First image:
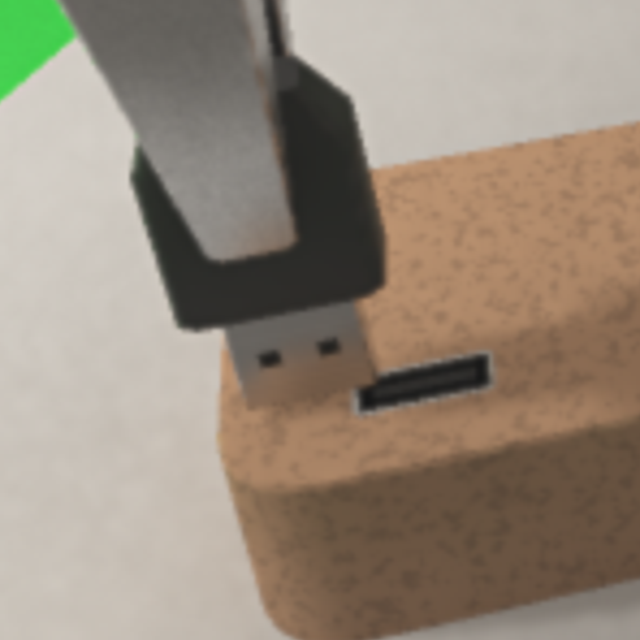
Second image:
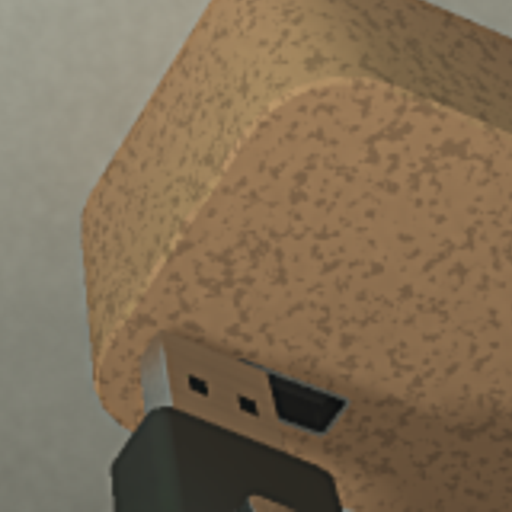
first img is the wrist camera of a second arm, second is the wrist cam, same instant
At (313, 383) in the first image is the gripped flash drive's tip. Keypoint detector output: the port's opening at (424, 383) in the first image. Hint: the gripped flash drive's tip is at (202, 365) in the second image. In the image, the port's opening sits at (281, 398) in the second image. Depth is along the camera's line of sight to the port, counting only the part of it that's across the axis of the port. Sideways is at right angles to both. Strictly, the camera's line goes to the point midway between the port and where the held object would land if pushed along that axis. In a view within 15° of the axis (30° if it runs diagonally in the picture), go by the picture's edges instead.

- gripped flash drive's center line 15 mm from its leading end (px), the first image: (278, 260)
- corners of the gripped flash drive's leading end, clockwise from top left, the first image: (249, 382), (378, 354), (377, 385), (246, 413)
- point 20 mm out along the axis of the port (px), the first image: (389, 223)
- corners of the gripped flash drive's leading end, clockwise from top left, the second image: (159, 326), (267, 370), (244, 403), (136, 359)
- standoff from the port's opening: 1.3 mm
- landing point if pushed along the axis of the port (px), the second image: (200, 354)
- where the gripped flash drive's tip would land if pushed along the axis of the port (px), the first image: (315, 393)
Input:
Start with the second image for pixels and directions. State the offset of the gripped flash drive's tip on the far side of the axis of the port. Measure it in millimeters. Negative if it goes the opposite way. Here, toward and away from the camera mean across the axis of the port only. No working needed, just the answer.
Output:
-7.5
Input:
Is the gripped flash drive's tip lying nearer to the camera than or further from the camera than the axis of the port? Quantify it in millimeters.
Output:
nearer, 7.5 mm
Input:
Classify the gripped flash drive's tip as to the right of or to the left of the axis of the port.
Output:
left
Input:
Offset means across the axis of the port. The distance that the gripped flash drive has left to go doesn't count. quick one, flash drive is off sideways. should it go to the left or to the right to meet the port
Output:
to the right
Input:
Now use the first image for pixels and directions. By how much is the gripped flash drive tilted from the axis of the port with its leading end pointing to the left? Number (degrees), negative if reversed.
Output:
-1.3
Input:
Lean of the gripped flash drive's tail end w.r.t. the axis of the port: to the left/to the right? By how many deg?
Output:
left, 1.3°
